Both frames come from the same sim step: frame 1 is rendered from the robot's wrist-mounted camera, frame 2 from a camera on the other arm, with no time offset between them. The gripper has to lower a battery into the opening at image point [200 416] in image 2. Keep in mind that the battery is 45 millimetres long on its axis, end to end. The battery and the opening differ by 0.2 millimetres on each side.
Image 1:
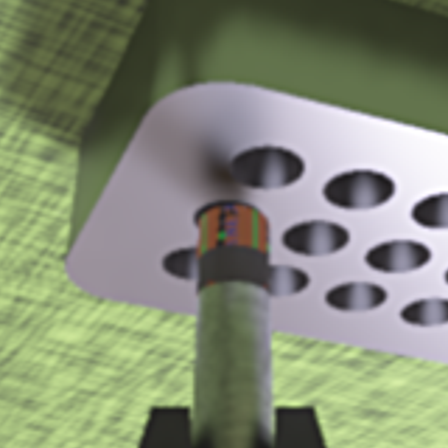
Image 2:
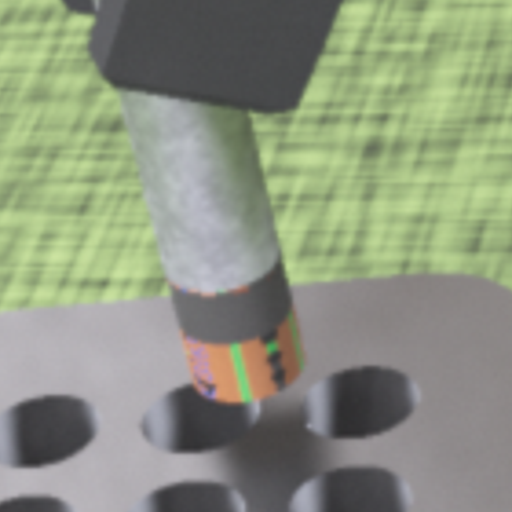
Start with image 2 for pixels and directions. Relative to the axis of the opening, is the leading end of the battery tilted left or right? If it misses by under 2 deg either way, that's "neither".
neither
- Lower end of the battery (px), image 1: [234, 222]
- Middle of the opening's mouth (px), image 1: [228, 219]
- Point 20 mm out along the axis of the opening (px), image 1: [227, 341]
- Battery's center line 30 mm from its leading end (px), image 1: [232, 424]
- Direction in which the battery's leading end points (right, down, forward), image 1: [0.00, -0.77, 0.64]
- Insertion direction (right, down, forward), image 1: [0.00, -0.77, 0.64]
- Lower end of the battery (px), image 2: [249, 370]
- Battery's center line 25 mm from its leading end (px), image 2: [192, 136]
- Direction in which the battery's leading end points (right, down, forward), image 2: [0.09, 0.72, 0.68]
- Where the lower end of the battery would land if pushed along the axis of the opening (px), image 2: [258, 403]
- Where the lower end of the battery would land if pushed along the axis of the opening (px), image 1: [234, 200]
